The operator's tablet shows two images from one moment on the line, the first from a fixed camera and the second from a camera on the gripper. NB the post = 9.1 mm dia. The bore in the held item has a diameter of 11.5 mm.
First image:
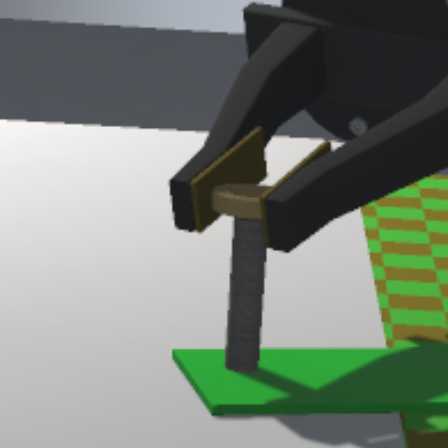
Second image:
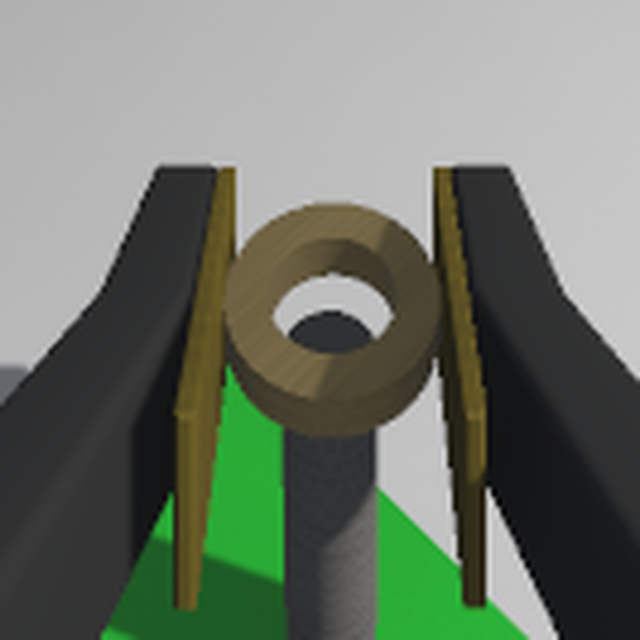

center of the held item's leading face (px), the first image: [249, 210]
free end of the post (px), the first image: [251, 217]
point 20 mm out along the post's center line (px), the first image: [256, 140]
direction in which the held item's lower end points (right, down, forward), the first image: [-0.06, 0.93, 0.37]
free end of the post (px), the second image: [329, 356]
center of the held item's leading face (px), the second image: [332, 332]
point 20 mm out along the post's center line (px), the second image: [329, 185]
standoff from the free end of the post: 2.0 mm
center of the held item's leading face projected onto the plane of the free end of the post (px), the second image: [332, 348]
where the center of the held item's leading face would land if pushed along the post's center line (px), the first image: [249, 217]

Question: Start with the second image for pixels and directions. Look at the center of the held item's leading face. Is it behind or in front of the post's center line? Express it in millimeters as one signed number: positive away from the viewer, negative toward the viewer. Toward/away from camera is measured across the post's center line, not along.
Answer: 0.8

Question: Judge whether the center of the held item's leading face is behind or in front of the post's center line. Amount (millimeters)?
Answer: 0.8 mm behind

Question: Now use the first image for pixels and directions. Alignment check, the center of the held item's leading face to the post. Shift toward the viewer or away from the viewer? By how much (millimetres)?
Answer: 0.5 mm away
